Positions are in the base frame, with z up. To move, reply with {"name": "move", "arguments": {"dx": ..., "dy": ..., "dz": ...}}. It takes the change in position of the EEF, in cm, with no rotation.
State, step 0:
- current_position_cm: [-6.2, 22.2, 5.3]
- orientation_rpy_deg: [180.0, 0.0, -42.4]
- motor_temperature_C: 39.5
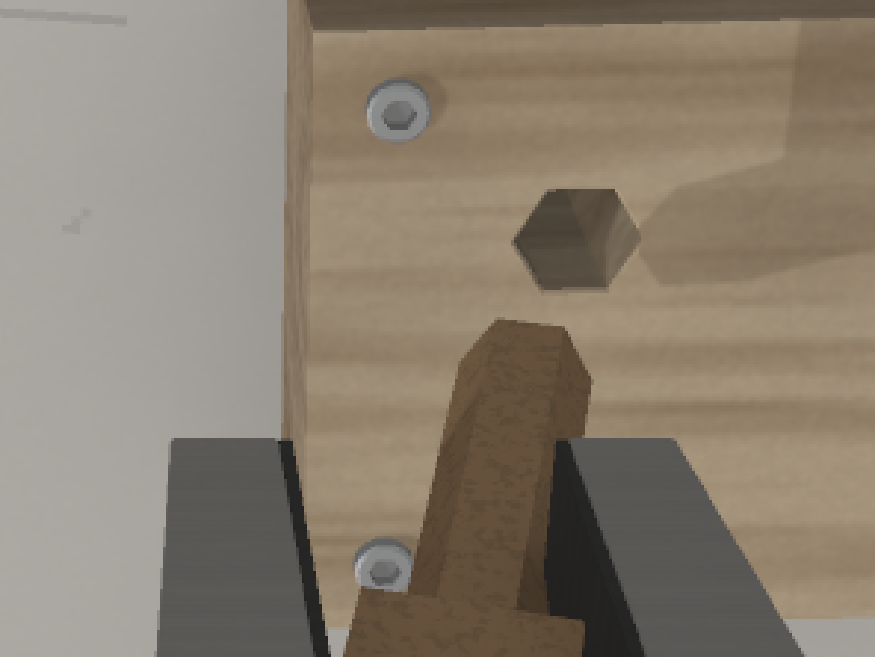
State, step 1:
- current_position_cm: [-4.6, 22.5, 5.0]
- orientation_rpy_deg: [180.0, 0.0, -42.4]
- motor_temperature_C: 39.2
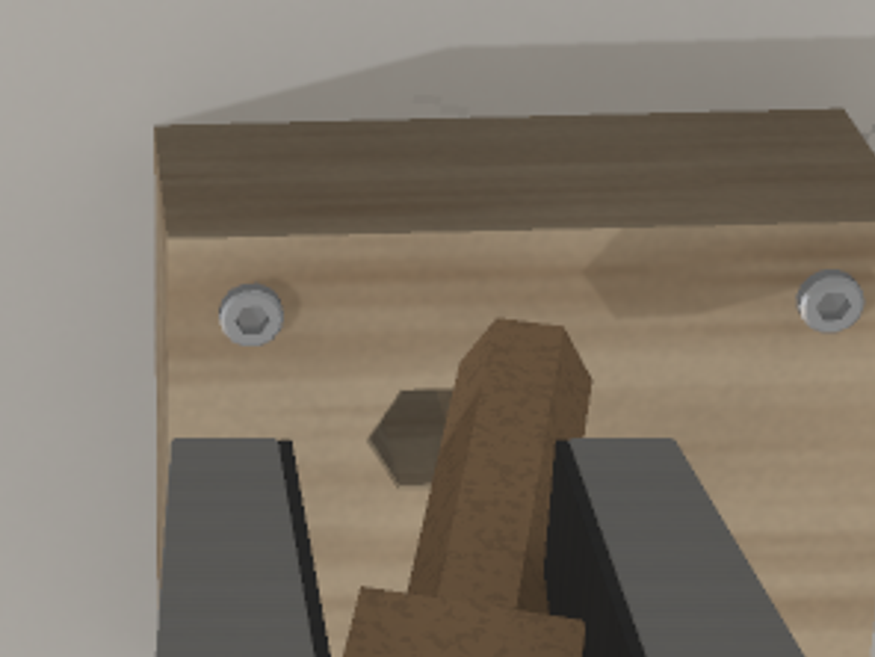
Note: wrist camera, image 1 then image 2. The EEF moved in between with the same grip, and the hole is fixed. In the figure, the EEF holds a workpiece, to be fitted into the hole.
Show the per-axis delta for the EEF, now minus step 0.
[1.6, 0.3, -0.3]

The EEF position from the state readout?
[-4.6, 22.5, 5.0]
